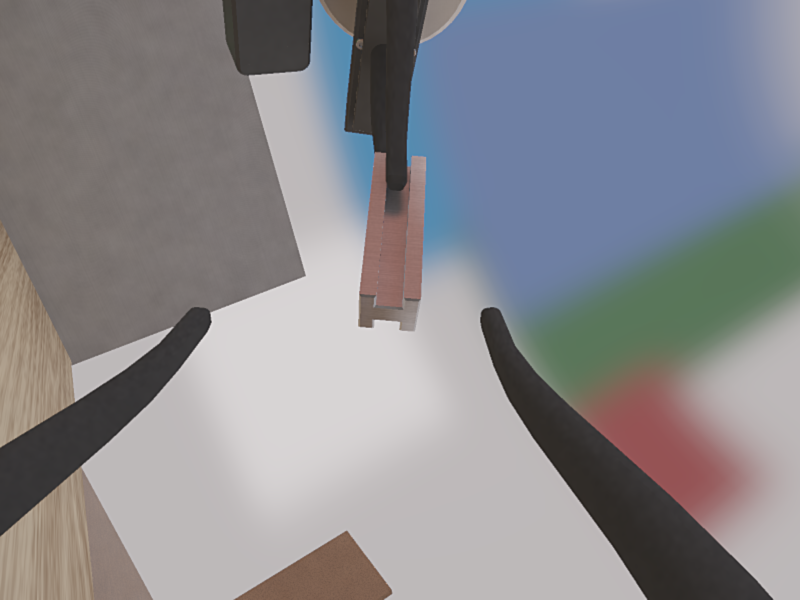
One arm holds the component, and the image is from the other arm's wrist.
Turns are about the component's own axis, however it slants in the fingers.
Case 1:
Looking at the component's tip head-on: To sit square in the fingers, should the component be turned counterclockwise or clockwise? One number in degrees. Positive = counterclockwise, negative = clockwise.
-5

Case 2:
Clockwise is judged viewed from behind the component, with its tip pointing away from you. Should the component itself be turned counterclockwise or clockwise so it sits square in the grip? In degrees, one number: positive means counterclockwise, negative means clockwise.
5
